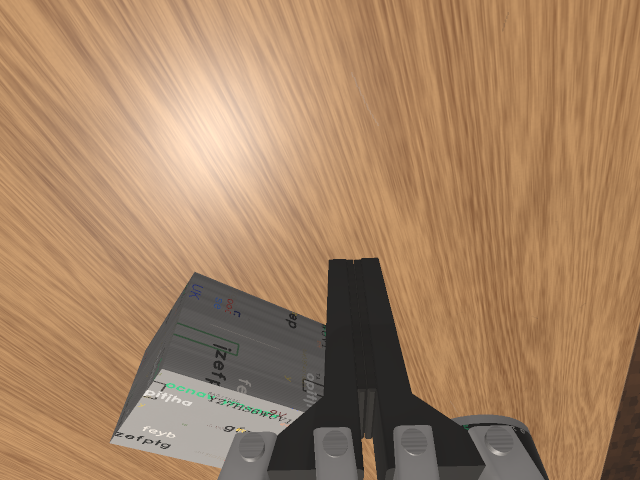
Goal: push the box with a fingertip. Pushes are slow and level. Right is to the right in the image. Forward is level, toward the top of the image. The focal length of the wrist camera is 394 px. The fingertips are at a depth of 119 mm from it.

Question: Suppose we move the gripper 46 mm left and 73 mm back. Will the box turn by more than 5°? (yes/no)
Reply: no

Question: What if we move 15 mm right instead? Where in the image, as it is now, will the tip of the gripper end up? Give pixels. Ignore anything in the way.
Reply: [404, 286]

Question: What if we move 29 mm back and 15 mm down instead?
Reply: [346, 311]

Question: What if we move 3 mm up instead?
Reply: [353, 292]

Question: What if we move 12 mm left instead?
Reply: [314, 286]
